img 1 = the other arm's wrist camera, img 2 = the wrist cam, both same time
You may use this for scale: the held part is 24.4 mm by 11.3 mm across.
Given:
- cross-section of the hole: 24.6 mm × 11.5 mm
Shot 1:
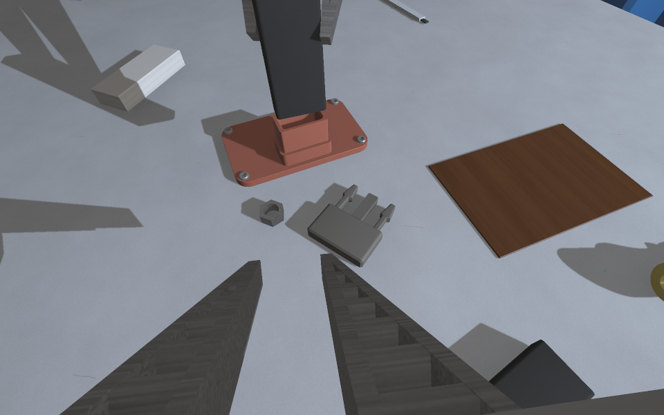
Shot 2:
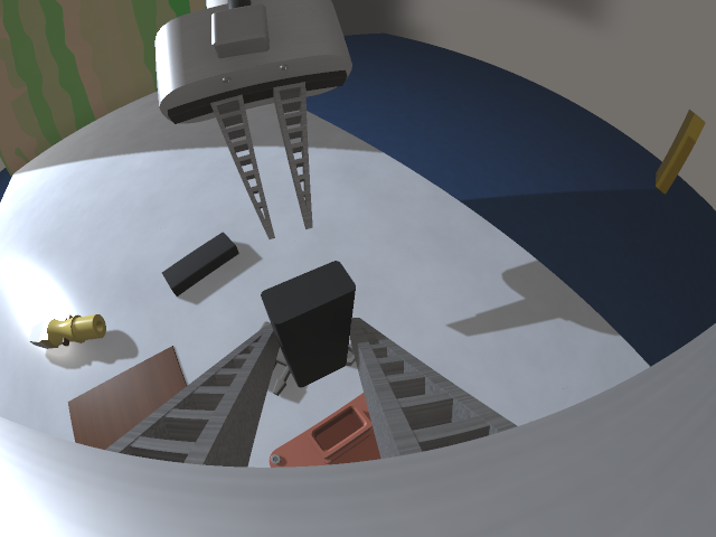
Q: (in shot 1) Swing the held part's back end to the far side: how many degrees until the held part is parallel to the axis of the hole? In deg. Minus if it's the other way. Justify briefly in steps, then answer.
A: Bottom at (299, 108)
30 mm back along its center line: (291, 46)
If it were straight, that would be at (293, 48)
The difference has a component of 1.6 px to the far side
At about 1.24 px/mm, that's 1.6 / 1.24 = 1.3 mm
Its back end leans asin(1.3 / 30) = 2° that way, so its bottom points to the near side
Final answer: -2
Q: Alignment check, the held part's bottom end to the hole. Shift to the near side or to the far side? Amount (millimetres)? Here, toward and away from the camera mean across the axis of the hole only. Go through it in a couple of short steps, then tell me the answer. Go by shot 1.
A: Bottom at (299, 108), hole at (299, 117)
Gap along the axis ≈ 26.1 mm
Pushed straight in, it lands at (304, 147)
Its miss has a component of 30.4 px to the near side
Scale that way ≈ 1.16 px/mm
Offset = 30.4 / 1.16 = 26.2 mm
Final answer: Far side, 26.2 mm
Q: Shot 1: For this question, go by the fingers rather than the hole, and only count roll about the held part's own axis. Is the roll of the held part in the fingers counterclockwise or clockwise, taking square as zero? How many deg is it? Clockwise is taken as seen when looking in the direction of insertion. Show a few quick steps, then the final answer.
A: Across its bottom, its midline runs from (275, 113) to (323, 103)
Square in the fingers, that would run from (275, 107) to (324, 109)
So it's rolled about 23° counterclockwise
Final answer: Counterclockwise, 23°
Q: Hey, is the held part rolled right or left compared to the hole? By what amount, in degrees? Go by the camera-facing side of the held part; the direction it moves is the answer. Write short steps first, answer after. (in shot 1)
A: Across its bottom, its midline runs from (275, 113) to (323, 103)
Matched to the hole, that would run from (275, 114) to (322, 101)
So it's rolled about 6° left
Final answer: Left, 6°
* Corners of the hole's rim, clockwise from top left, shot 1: (277, 117), (315, 106), (322, 117), (283, 128)
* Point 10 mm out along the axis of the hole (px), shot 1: (298, 103)
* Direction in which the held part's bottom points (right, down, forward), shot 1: [0.03, 0.63, 0.78]
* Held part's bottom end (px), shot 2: (317, 366)
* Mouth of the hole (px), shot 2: (339, 428)
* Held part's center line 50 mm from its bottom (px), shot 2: (311, 315)
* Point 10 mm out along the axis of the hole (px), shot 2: (339, 425)
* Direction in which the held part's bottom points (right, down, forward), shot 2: [-0.05, 0.59, 0.81]
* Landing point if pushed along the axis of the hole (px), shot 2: (321, 383)
